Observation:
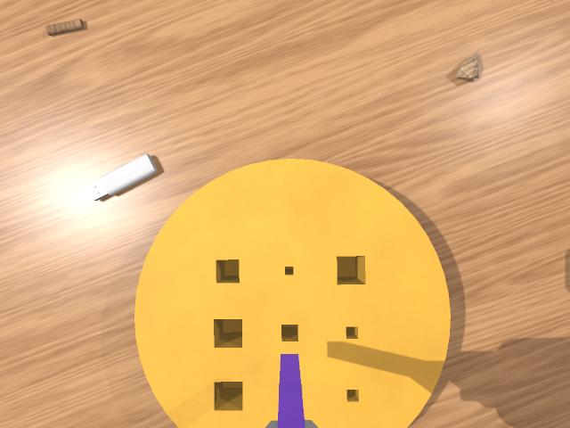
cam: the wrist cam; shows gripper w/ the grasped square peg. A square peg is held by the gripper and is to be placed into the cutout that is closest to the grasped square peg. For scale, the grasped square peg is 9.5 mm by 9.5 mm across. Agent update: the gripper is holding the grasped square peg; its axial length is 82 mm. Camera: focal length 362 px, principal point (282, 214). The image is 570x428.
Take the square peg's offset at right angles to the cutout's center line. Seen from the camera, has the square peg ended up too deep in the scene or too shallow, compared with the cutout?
Too deep
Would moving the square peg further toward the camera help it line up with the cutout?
Yes
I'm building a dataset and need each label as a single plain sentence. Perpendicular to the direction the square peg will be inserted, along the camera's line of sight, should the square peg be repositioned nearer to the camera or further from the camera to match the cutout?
It should be repositioned nearer to the camera.
